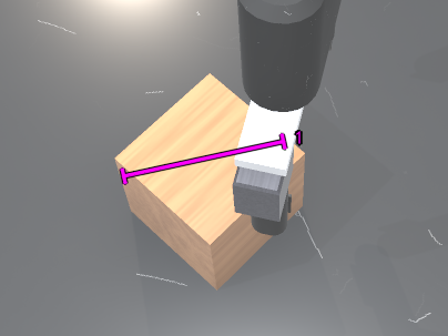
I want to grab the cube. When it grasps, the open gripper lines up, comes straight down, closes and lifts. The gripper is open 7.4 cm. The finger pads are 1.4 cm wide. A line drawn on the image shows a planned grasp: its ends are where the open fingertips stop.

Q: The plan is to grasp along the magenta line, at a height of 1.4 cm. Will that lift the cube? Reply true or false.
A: false
